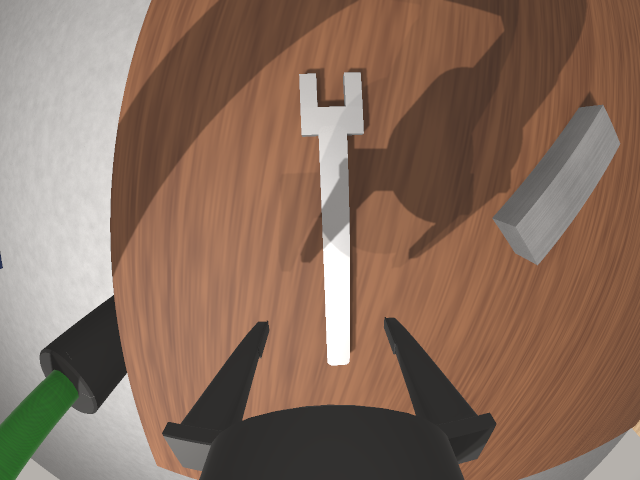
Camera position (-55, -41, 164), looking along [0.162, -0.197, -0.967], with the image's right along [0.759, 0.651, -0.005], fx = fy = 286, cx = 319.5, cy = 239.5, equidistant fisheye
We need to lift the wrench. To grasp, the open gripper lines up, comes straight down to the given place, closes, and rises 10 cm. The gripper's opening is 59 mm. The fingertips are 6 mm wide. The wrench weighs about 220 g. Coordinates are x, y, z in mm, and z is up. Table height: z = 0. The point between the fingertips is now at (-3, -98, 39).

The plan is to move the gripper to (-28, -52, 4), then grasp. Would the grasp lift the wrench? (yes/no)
yes

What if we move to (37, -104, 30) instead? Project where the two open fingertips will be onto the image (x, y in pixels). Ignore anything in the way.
(319, 361) and (417, 354)

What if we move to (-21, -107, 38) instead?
(231, 315) and (345, 314)

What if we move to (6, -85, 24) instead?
(300, 306) and (405, 301)

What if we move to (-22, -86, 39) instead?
(253, 287) and (374, 284)

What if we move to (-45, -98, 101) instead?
(135, 343) and (320, 354)
